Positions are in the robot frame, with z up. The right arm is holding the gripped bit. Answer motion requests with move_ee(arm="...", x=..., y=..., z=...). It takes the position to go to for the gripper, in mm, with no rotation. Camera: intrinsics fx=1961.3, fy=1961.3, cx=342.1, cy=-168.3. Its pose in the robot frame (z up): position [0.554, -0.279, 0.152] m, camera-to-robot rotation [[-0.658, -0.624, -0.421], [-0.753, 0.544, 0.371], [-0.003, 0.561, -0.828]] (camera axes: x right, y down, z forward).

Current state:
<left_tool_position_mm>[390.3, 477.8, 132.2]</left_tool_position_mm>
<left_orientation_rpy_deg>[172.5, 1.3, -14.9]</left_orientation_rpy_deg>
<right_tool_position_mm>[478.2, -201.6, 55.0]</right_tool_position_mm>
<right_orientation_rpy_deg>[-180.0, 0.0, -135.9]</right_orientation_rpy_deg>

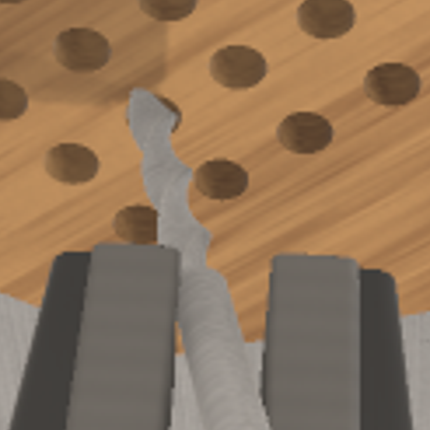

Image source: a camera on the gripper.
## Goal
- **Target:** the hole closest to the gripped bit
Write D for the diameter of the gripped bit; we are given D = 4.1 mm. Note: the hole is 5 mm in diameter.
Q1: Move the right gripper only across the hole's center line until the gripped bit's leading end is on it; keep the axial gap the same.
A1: move_ee(arm="right", x=476.7, y=-200.6, z=55.0)
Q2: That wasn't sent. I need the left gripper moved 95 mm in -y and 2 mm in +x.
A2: move_ee(arm="left", x=392.3, y=382.8, z=132.2)
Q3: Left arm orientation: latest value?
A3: [172.5, 1.3, -14.9]
